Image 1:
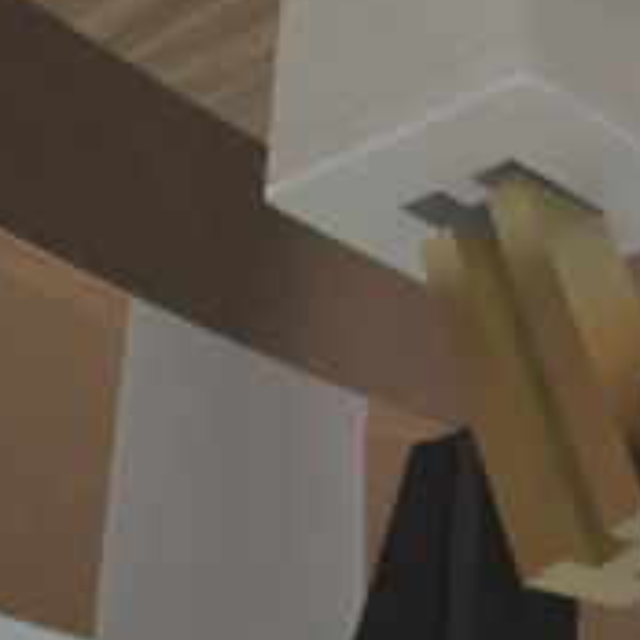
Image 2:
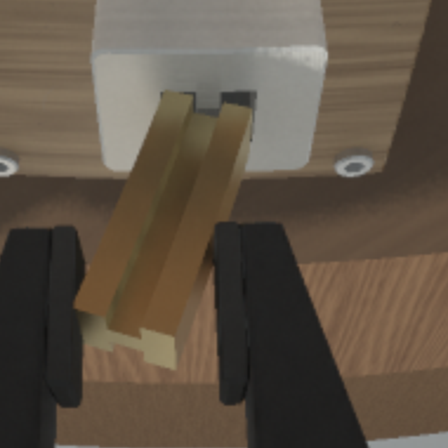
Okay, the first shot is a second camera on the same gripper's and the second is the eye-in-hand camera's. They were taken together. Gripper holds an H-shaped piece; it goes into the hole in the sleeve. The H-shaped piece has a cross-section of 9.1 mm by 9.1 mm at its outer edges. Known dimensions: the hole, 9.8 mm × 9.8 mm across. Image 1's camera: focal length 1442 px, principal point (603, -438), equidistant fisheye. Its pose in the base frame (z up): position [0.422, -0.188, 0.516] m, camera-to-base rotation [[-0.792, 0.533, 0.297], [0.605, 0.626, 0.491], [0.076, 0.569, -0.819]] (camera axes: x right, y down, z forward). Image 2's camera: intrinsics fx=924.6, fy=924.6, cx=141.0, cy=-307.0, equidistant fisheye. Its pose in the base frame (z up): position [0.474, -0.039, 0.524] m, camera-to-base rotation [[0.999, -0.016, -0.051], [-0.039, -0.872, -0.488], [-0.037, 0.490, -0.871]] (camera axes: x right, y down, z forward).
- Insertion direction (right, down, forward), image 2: [0.04, -0.49, 0.87]
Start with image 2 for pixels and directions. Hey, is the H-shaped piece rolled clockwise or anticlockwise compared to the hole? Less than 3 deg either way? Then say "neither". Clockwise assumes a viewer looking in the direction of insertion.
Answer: neither
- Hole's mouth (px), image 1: (502, 211)
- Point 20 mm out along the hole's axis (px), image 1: (515, 490)
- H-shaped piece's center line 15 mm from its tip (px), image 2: (163, 245)
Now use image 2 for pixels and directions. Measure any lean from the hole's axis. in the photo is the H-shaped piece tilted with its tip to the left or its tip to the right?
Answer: right
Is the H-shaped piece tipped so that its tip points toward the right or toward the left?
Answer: Its tip points toward the right.
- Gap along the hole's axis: 1.5 mm
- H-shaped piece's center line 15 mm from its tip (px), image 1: (580, 415)
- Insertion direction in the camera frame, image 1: [-0.08, -0.57, 0.82]
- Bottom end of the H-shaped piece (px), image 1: (513, 235)
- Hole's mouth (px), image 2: (207, 118)
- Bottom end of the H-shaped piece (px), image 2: (208, 124)
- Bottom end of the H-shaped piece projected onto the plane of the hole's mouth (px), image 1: (513, 216)
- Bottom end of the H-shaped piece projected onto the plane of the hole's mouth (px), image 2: (207, 112)
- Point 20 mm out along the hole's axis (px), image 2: (209, 288)
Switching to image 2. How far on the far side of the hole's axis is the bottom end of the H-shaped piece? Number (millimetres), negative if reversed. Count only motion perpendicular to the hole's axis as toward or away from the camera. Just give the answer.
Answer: -1.0
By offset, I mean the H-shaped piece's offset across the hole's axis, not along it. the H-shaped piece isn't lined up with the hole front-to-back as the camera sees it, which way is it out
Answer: forward, toward the camera
